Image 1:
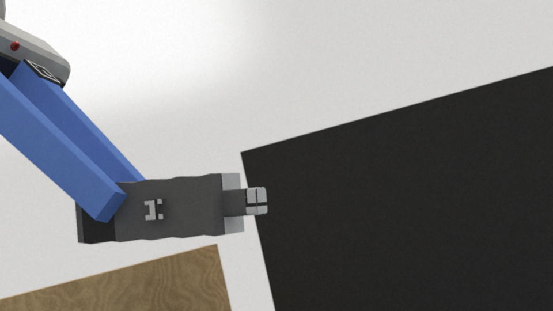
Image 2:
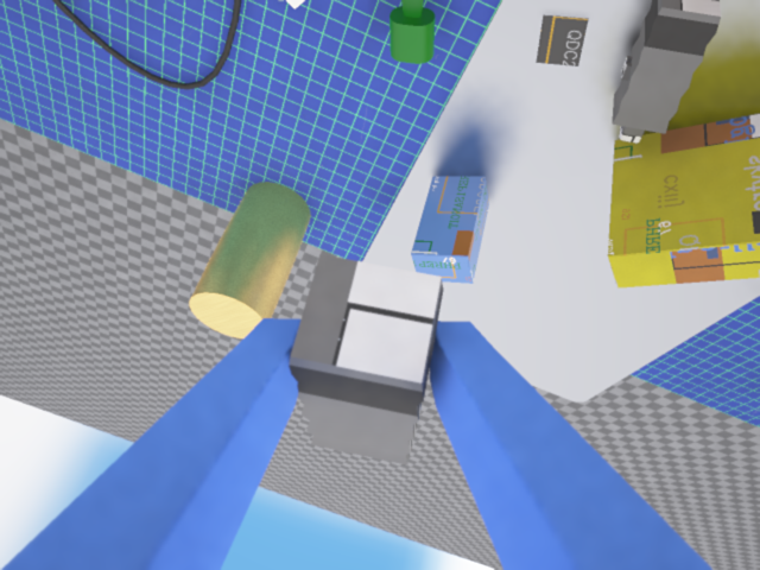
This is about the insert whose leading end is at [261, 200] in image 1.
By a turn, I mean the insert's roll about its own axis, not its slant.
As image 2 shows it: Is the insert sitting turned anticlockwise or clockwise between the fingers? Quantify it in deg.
11° clockwise

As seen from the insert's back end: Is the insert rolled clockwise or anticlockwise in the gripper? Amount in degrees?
11° clockwise

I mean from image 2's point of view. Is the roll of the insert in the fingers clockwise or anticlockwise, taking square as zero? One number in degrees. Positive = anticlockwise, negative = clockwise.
-11
